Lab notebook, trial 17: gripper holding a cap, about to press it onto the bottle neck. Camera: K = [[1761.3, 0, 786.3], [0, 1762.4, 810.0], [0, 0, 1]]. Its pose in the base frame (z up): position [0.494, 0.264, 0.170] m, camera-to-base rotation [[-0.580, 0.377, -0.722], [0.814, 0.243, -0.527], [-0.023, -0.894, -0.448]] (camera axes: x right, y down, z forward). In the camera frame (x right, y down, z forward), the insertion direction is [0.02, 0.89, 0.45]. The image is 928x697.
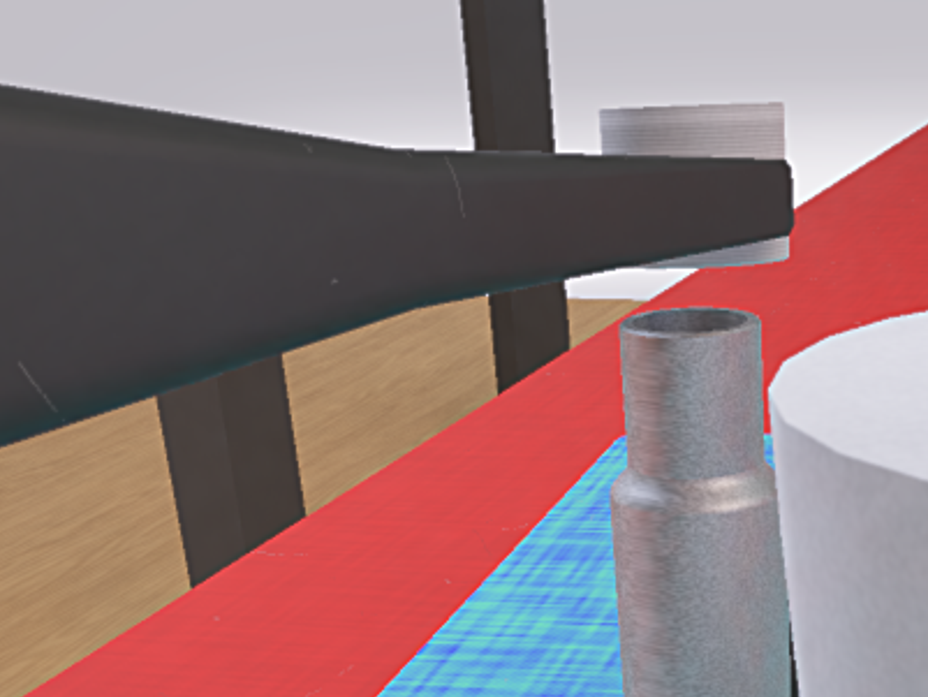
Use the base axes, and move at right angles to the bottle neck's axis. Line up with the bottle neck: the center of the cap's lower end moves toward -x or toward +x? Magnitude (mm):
+x, 2.1 mm
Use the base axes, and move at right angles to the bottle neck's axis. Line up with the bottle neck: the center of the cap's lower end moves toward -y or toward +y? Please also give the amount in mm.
-y, 0.4 mm
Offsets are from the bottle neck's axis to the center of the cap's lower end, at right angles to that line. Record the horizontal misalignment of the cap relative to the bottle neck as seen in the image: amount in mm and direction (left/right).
1.6 mm right
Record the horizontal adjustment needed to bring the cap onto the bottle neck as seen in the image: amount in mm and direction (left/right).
1.6 mm left
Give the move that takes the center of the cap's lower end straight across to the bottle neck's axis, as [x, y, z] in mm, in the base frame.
[2.1, -0.4, 0.0]
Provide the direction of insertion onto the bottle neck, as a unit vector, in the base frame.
[0.00, 0.00, -1.00]
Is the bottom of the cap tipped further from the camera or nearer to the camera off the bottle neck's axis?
nearer
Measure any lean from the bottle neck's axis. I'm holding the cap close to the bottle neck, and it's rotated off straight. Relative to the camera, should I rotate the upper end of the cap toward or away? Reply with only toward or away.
toward
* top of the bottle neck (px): (689, 320)
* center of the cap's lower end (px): (699, 261)
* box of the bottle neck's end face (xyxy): [618, 306, 760, 335]
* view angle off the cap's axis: 86°
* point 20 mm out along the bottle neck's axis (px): (682, 153)
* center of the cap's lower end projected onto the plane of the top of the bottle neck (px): (701, 317)
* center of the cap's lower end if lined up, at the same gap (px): (687, 263)
